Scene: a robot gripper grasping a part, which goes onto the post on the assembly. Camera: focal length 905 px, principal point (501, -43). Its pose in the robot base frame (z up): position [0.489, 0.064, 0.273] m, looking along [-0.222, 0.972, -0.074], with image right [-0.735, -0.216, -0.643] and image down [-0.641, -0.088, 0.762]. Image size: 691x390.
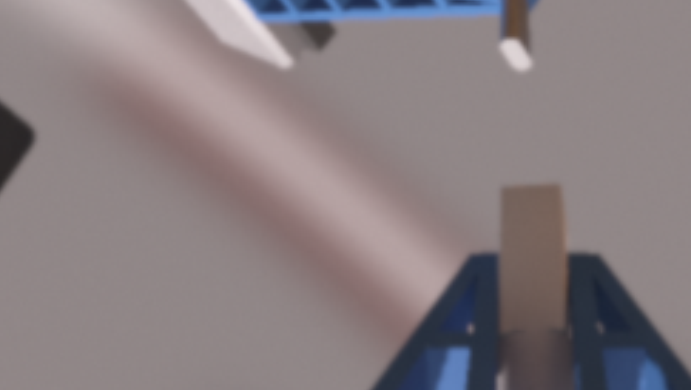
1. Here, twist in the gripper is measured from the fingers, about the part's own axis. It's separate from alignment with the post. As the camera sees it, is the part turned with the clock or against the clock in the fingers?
against
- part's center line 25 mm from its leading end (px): (537, 360)
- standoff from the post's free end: 29 mm

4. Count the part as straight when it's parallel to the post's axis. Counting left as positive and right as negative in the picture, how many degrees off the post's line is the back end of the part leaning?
2°

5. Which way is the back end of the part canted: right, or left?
It's canted left.
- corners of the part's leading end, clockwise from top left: (500, 185), (561, 182), (568, 230), (510, 233)

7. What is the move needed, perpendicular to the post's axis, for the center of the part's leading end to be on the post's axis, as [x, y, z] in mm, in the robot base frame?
[6.0, -3.1, -1.9]

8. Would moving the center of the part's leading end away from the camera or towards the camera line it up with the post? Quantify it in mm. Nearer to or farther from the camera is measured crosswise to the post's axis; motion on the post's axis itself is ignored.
towards, 7 mm

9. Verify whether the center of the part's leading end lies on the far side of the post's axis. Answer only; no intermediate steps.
yes
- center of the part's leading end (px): (535, 208)
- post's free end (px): (516, 54)

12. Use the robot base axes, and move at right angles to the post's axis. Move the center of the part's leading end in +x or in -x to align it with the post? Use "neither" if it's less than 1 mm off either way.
+x
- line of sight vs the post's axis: 46°

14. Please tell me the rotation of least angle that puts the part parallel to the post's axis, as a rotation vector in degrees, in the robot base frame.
[3, 0, 1]
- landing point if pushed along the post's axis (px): (528, 78)
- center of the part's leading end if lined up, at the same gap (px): (520, 185)

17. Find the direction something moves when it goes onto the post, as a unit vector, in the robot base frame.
[0.25, 0.81, -0.53]

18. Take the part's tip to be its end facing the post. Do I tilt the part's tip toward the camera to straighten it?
No.

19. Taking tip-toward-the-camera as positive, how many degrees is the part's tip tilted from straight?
3 degrees
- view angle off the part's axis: 58°

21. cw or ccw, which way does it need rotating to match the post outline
ccw

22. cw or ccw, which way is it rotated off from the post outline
cw
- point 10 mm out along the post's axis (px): (517, 95)
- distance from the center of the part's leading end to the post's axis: 7 mm
